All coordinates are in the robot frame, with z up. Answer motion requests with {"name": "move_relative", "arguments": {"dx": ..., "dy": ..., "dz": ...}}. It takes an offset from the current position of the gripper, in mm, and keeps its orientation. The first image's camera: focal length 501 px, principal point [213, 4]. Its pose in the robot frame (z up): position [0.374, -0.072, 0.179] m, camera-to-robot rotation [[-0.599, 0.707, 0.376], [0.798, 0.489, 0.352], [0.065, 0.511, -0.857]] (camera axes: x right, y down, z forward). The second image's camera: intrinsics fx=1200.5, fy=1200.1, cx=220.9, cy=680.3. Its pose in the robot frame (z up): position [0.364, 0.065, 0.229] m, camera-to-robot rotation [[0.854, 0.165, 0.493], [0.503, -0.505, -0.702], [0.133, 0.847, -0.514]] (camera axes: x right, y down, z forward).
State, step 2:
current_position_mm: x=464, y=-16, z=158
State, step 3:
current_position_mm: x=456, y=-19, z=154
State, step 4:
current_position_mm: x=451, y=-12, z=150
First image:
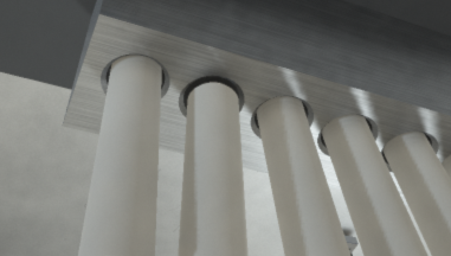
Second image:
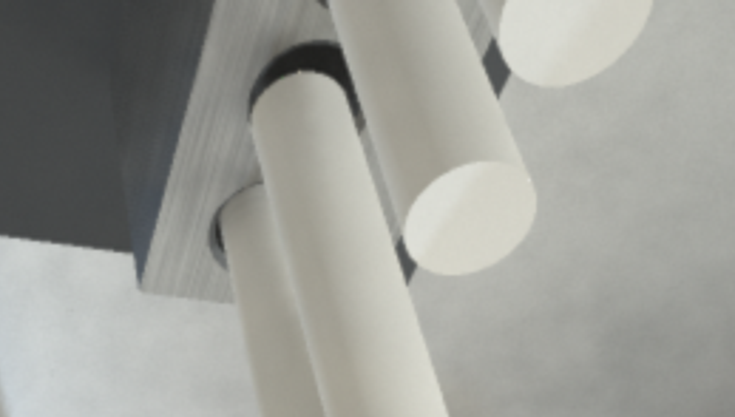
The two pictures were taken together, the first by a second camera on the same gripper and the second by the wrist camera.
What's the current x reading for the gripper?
451 mm
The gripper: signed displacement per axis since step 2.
x=-13, y=4, z=-8
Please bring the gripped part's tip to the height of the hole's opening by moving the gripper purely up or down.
{"name": "move_relative", "arguments": {"dx": 0, "dy": 0, "dz": -2}}
